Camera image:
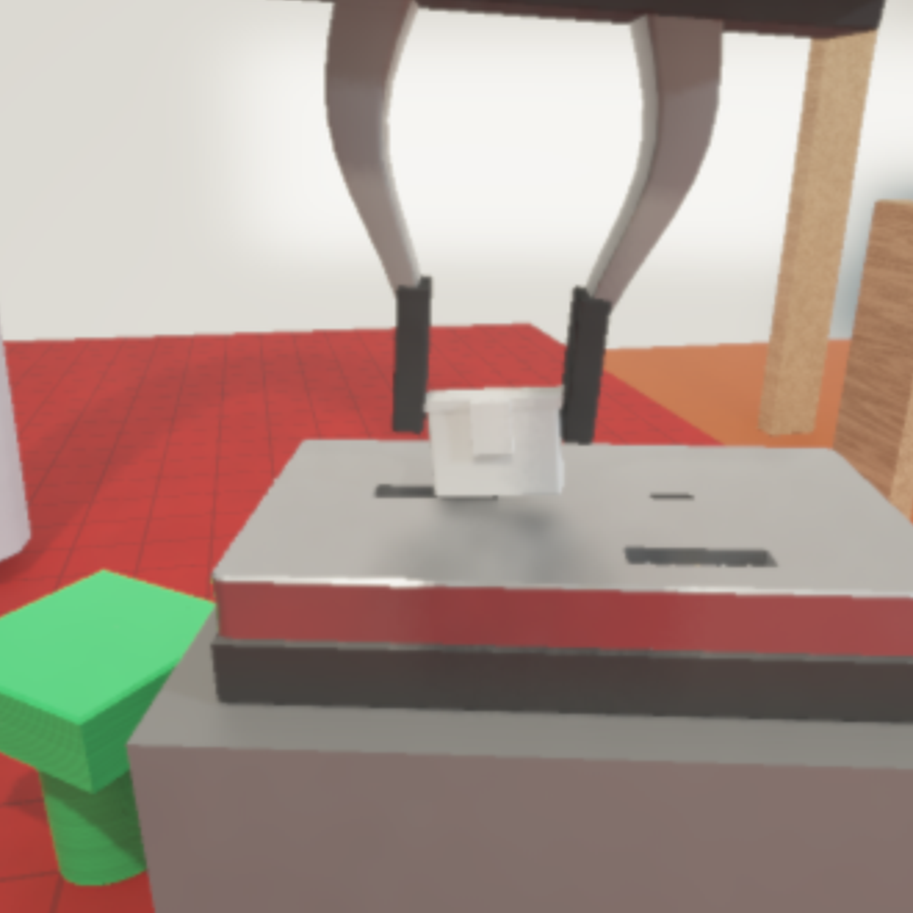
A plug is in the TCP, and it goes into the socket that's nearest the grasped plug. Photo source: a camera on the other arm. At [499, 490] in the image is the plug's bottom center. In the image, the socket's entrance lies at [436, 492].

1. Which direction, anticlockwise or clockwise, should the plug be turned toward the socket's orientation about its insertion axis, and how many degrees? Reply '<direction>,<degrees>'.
anticlockwise,7
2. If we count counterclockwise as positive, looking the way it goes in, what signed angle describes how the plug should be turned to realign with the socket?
7°
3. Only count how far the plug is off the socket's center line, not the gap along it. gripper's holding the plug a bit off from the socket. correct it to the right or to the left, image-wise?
to the left
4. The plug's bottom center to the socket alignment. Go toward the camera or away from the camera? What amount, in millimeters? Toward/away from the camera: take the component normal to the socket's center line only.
away, 4.1 mm
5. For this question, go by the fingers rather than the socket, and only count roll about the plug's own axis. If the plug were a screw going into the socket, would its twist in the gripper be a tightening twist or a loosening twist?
It would be a tightening twist of 9 degrees.
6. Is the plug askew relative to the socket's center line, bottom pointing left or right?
right
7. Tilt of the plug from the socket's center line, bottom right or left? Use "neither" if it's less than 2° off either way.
right
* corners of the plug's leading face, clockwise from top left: [441, 485], [563, 483], [560, 495], [435, 497]
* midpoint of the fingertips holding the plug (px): [492, 427]
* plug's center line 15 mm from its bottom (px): [494, 414]
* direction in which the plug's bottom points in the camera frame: [0.08, 0.91, 0.40]
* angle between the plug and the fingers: 9°
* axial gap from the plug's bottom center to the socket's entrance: 2.0 mm
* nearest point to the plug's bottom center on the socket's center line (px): [436, 482]
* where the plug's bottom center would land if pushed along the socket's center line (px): [499, 499]
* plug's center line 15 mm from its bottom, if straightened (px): [501, 414]
